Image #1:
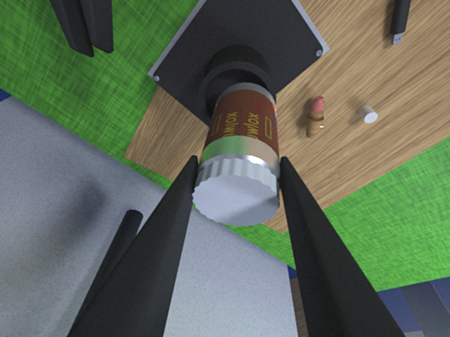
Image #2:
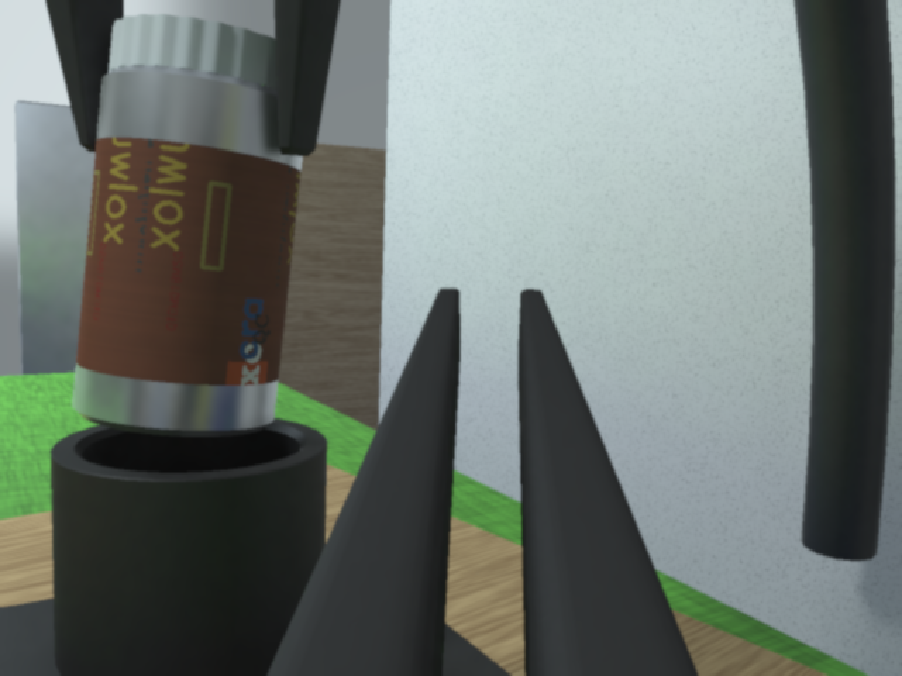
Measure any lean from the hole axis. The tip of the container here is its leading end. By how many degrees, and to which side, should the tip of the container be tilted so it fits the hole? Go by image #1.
4° to the left
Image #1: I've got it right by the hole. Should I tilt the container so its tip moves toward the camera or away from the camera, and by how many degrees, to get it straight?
Tip away from the camera, 4°
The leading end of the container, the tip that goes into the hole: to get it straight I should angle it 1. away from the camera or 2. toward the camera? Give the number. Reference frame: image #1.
1
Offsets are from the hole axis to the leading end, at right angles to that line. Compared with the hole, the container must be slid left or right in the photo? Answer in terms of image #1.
Left
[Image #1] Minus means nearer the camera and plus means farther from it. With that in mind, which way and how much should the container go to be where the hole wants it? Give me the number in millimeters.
-4.4 mm
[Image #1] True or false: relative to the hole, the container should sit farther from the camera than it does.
False
